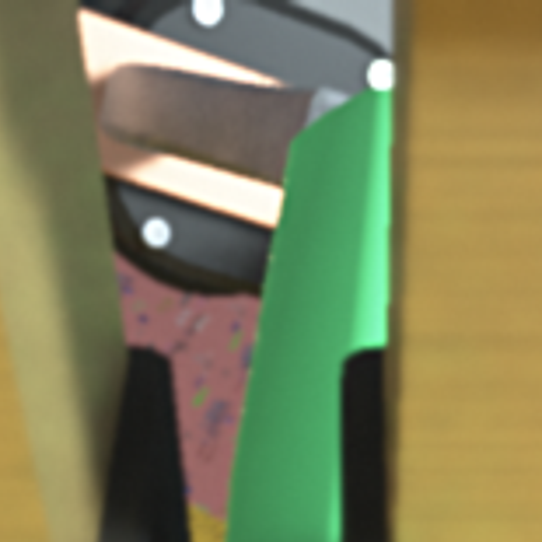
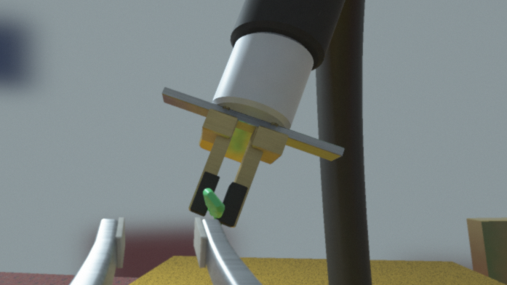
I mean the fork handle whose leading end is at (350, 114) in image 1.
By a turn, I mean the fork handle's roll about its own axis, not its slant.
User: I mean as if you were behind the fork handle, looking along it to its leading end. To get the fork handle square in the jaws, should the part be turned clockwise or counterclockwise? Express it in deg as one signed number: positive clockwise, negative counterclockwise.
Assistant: 30
